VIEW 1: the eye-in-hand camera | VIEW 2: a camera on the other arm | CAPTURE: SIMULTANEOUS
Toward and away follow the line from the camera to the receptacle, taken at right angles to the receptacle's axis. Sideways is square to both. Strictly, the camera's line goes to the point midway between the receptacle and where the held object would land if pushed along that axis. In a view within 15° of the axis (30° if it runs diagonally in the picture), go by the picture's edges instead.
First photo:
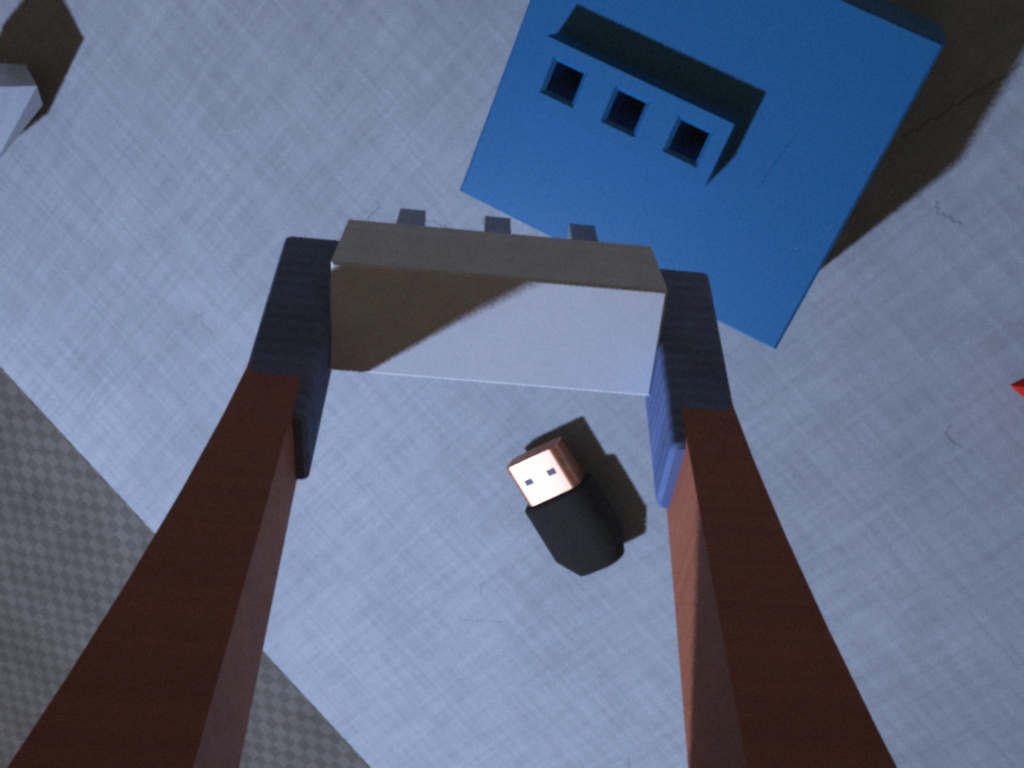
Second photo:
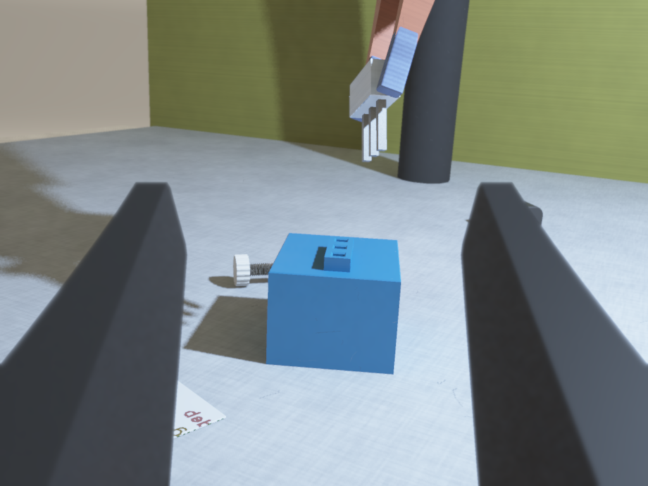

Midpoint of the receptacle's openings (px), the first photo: (625, 111)
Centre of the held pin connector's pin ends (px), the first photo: (496, 229)
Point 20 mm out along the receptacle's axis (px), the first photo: (593, 128)
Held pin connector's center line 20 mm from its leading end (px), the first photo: (496, 277)
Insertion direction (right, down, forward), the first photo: [0.34, -0.35, 0.88]
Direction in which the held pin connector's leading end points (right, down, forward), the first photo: [-0.01, -0.43, 0.90]
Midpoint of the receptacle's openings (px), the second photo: (339, 246)
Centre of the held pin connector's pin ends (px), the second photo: (373, 155)
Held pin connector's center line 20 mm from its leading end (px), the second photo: (373, 112)
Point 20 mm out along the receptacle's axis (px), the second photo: (342, 205)
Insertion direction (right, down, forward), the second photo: [-0.05, 0.96, 0.28]
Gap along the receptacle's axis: 44 mm
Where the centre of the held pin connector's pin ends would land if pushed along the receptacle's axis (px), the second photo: (367, 250)
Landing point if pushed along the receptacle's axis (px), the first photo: (583, 173)

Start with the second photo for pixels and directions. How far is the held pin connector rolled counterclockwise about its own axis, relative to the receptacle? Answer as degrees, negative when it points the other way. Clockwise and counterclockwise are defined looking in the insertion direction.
16

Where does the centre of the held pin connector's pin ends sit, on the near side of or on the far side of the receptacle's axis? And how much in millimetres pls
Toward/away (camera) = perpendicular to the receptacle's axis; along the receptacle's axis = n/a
3 mm to the near side

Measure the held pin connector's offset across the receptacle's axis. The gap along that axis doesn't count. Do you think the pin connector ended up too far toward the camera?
Yes

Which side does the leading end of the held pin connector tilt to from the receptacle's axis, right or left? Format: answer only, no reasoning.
Right

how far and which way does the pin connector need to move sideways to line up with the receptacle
13 mm left

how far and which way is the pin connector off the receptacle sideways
13 mm right

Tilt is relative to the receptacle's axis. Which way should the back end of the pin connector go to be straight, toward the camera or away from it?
Toward the camera, by 20°.

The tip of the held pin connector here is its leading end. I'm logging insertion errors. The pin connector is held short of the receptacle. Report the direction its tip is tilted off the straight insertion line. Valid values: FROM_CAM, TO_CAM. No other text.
TO_CAM

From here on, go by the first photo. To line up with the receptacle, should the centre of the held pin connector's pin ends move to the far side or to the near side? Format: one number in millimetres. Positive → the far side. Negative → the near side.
-12

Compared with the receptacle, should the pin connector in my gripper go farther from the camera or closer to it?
It should go closer to the camera.
